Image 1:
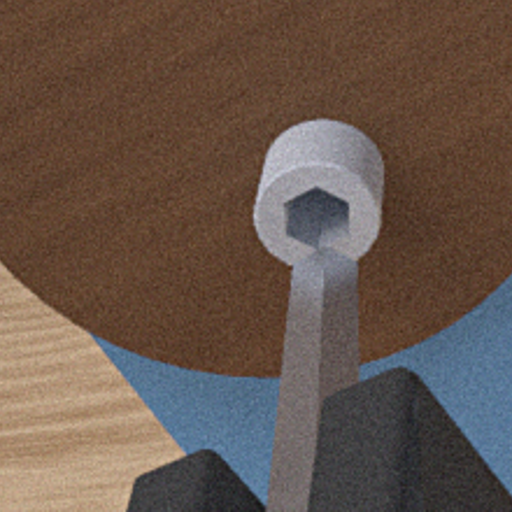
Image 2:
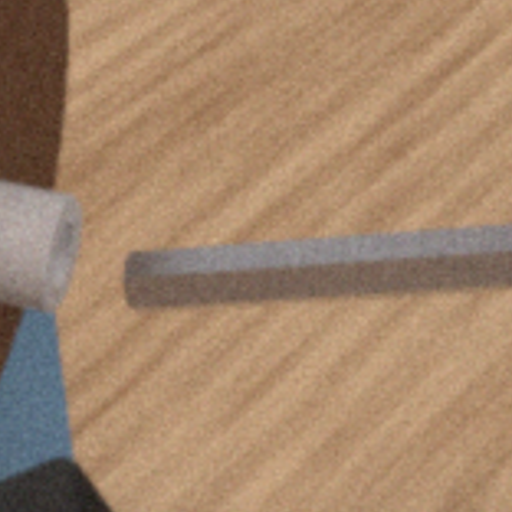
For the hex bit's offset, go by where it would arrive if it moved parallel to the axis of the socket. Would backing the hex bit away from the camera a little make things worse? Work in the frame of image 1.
Yes
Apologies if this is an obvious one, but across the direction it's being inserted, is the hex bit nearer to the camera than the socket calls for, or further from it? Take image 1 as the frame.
further
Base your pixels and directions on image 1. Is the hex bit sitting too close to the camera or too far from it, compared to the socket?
Too far
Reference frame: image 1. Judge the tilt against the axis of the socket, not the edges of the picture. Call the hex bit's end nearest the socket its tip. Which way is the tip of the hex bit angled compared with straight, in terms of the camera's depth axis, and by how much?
Away from the camera, 15.3°
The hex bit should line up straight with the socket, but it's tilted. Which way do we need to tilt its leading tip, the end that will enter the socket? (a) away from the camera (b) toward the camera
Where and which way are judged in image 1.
b
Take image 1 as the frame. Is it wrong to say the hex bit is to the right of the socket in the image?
No
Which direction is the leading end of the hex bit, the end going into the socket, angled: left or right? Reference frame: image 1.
left
